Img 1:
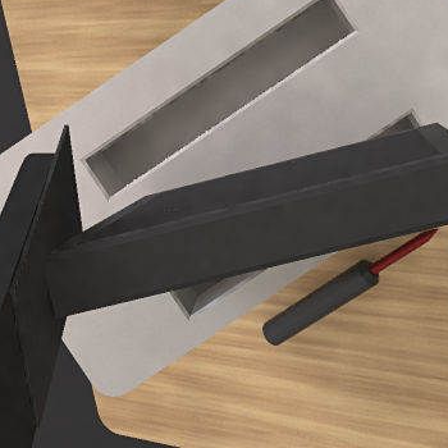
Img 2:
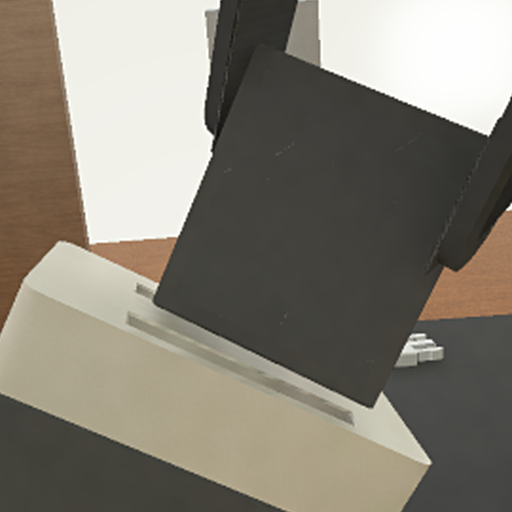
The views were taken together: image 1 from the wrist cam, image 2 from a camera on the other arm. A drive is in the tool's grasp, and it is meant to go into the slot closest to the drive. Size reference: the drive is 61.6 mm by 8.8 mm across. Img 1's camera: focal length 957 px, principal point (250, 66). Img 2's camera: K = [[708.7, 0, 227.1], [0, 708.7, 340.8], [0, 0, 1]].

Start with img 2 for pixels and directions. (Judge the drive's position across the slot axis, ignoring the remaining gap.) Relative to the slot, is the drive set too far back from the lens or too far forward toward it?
Too far back from the lens, 7.7 mm.

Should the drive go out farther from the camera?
No

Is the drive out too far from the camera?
Yes

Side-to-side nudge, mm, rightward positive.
-1.5 mm

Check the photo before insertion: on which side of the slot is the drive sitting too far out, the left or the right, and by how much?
The right, 1.5 mm

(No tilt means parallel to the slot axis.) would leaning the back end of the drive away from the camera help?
no

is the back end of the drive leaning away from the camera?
yes

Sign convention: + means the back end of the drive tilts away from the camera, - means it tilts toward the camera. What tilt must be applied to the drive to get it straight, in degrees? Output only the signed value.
-2.0

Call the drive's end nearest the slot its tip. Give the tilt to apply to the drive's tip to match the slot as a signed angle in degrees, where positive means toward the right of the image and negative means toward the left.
-3.6°
